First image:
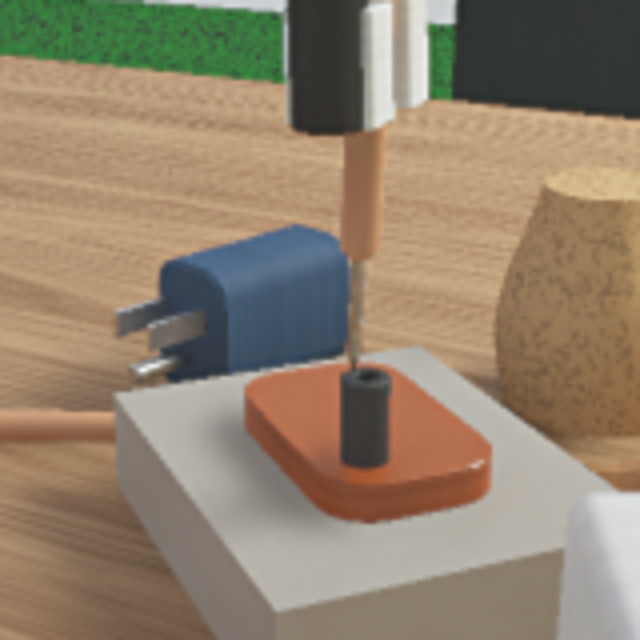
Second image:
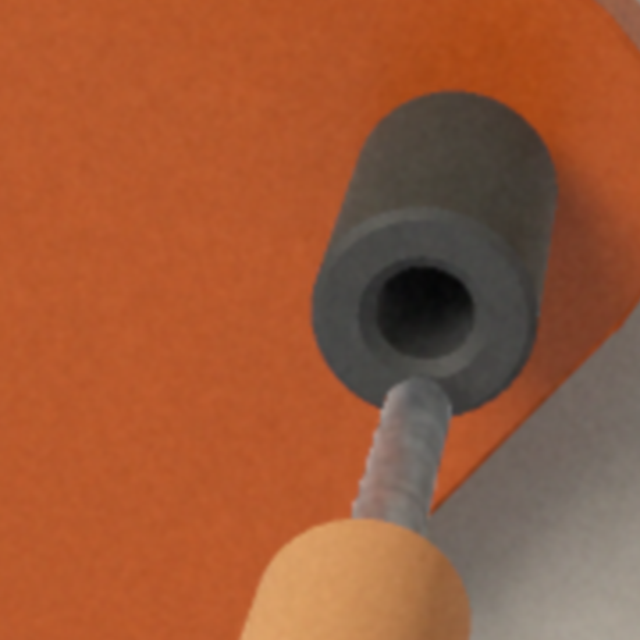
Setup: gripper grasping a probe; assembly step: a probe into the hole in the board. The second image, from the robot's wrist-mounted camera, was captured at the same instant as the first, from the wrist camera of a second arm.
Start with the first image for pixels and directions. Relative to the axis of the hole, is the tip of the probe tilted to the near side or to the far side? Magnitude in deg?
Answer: 1 deg to the far side
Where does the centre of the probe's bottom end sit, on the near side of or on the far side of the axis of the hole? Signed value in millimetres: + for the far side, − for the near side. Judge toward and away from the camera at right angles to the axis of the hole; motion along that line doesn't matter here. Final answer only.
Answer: 0.8
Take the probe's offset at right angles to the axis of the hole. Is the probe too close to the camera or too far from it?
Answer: Too far
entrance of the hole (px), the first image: (365, 375)
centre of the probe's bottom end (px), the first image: (352, 372)
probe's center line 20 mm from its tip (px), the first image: (358, 265)
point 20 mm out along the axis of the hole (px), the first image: (367, 267)
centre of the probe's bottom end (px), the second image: (426, 376)
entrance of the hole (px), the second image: (423, 318)
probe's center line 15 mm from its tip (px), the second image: (388, 521)
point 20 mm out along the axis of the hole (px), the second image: (370, 533)
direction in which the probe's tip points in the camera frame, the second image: [0.00, -0.31, 0.95]
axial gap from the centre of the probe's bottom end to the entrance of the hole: 0.2 mm
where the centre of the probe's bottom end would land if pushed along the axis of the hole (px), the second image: (427, 375)
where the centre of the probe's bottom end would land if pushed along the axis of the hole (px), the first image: (352, 373)
